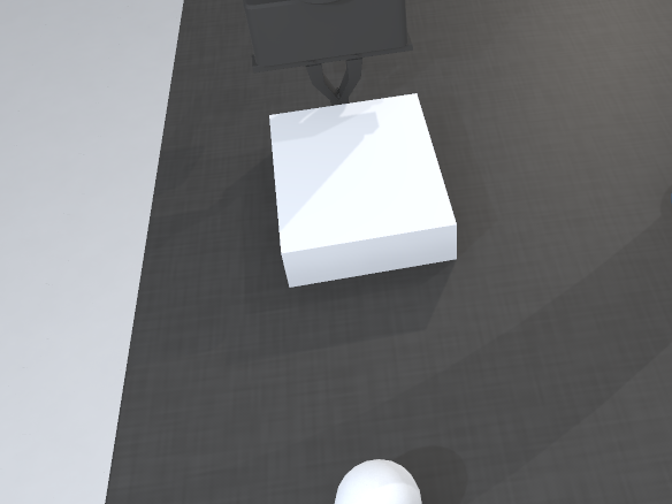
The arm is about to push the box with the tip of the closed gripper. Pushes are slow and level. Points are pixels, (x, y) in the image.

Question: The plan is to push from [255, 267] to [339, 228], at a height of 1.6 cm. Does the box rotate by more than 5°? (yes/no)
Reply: yes
